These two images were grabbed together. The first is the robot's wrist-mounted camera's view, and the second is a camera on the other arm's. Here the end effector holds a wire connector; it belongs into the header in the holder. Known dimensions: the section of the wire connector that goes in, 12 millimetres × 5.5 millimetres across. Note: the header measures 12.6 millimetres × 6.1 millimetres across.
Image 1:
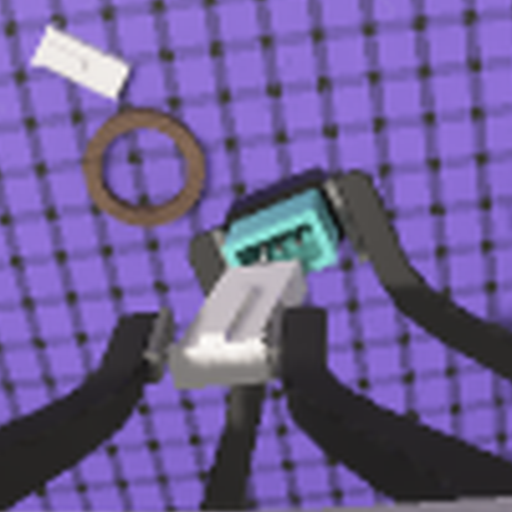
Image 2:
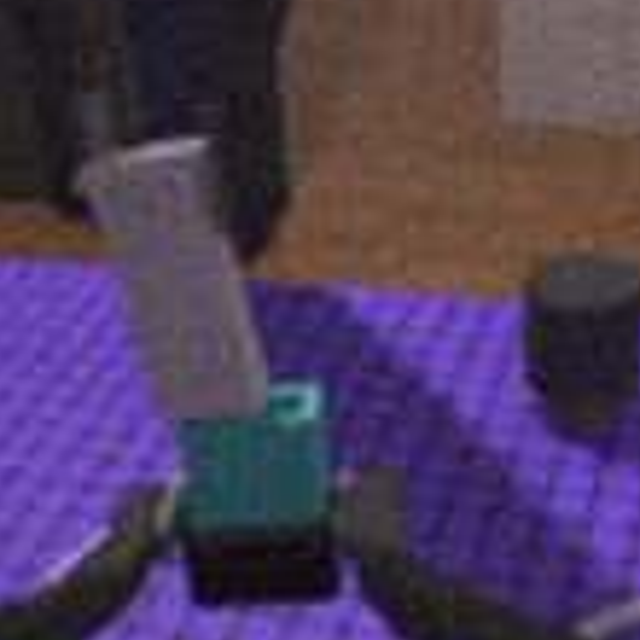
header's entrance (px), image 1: [279, 254]
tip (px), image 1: [266, 279]
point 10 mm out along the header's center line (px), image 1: [274, 275]
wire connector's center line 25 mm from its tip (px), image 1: [225, 351]
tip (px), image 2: [215, 407]
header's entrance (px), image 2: [248, 405]
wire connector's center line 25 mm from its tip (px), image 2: [153, 193]
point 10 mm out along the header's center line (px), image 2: [239, 322]
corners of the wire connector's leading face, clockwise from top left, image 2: [176, 401], [273, 391], [257, 414], [158, 424]
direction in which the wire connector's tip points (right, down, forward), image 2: [0.20, 0.90, 0.40]
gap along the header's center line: 1.1 mm
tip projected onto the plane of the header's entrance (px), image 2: [216, 417]
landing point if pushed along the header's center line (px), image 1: [267, 277]
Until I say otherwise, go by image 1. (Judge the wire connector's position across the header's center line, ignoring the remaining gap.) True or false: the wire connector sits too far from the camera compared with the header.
True
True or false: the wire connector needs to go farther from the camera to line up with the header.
False
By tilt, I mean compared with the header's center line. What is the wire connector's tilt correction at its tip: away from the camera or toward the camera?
The tip needs 6° away from the camera.
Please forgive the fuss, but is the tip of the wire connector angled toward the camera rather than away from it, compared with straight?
Yes
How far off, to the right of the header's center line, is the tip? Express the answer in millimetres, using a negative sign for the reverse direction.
-1.0
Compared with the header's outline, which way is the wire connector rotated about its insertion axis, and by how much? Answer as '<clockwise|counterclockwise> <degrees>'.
clockwise 13
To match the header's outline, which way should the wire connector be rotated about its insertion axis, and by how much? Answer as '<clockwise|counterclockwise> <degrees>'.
counterclockwise 13
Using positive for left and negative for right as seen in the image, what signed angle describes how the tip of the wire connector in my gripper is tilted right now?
-7°
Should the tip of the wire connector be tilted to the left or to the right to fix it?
The tip should be tilted to the left.
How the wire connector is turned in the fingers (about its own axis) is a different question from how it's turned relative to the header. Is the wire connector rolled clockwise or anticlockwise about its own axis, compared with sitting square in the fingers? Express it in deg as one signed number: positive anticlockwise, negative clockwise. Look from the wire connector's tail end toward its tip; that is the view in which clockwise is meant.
8
